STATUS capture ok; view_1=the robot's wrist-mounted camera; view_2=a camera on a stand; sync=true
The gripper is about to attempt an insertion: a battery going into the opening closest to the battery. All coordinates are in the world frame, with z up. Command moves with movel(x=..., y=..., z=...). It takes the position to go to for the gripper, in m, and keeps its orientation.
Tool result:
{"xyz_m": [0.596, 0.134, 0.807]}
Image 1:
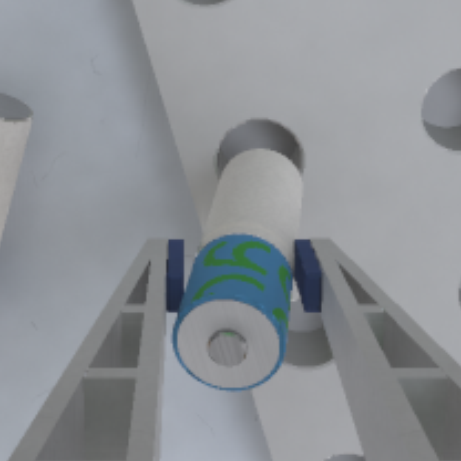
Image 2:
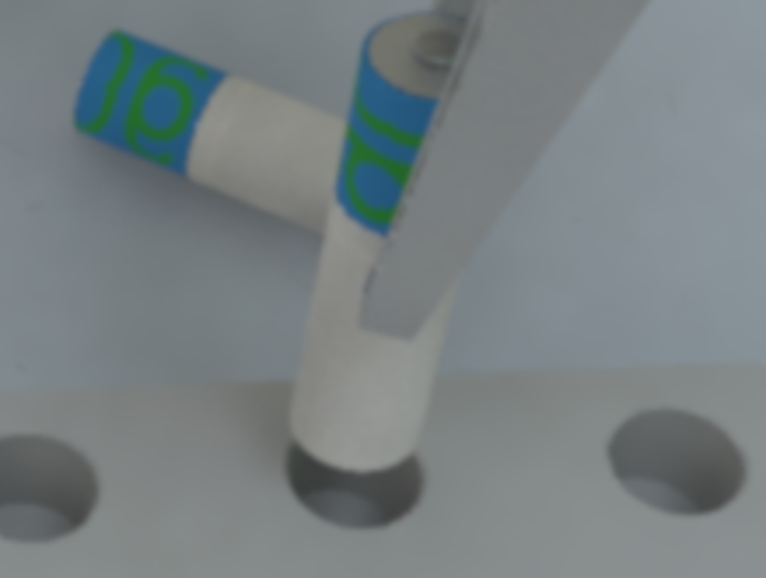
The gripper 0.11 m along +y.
movel(x=0.596, y=0.244, z=0.807)
